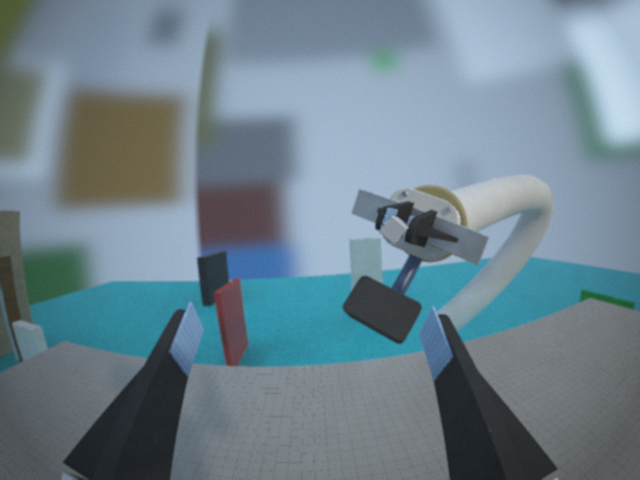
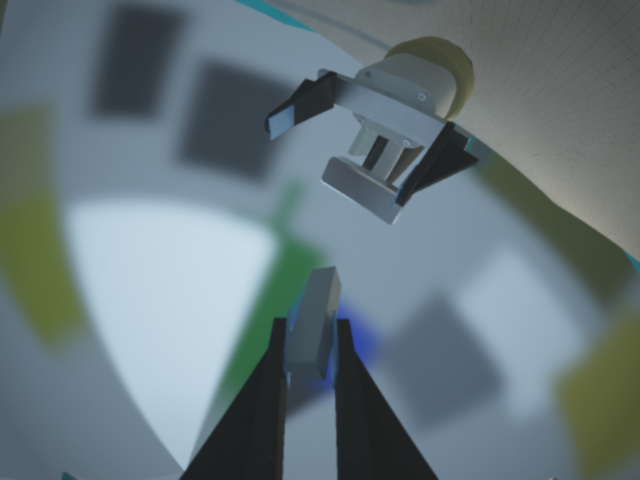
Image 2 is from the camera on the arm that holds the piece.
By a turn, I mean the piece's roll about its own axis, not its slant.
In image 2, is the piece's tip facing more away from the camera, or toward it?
away

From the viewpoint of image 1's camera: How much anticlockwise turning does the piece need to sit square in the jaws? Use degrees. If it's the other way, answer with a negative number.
18.4
